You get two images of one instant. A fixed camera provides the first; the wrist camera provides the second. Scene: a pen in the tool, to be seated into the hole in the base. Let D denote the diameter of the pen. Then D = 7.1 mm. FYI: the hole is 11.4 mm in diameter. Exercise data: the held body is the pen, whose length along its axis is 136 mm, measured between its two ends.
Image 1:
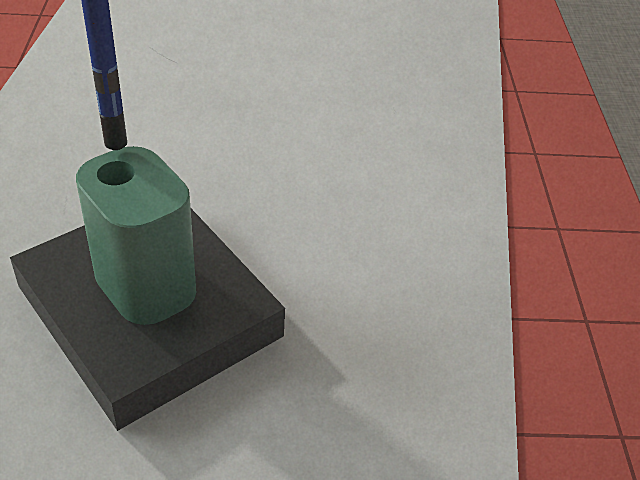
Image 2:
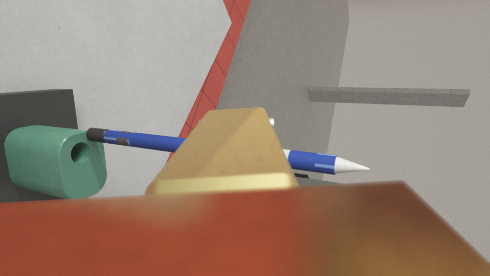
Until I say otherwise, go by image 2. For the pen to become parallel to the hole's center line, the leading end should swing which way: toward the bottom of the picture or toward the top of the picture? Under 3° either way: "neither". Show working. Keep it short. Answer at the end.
Leading end at (90, 134)
50 mm back along its center line: (167, 143)
If it were straight, that would be at (167, 142)
The difference has a component of 1.1 px toward the bottom of the picture
At about 2.19 px/mm, that's 1.1 / 2.19 = 0.5 mm
Its back end leans asin(0.5 / 50) = 1° that way, so its leading end points toward the top of the picture
So: neither

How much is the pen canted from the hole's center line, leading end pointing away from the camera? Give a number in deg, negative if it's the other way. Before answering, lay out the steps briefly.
Leading end at (90, 134)
50 mm back along its center line: (167, 143)
If it were straight, that would be at (167, 142)
The difference has a component of 0.1 px nearer to the camera
At about 1.37 px/mm, that's 0.1 / 1.37 = 0.1 mm
Its back end leans asin(0.1 / 50) = 0° that way
So: 0

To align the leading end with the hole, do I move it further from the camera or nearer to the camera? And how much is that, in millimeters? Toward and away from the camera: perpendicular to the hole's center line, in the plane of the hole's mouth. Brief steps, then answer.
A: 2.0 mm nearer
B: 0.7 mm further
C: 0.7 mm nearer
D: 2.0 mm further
Image 2: leading end at (90, 134), hole at (80, 153)
Image 1: leading end at (116, 145), hole at (115, 173)
Let g be the gap along the axis, d the offset away from image 2's camera, and s the offset downward in image 2
s ≈ -10.5 mm
In image 2 it looks 2.7 mm out along the axis: 0.63 g + 0.78 d + 0.04 s = 2.7
In image 1 it looks 1.4 mm across the axis (right is positive): 1.0 d + 0.06 s = 1.4
Solving: g = 2.4 mm, d = 2.0 mm
So: A
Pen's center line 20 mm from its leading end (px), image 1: (108, 92)
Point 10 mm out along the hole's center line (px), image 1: (111, 147)
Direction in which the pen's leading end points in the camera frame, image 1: [-0.06, 0.70, 0.72]
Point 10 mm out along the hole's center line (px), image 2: (94, 155)
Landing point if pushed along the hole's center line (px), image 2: (87, 133)
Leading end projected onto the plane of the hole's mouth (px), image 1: (117, 150)
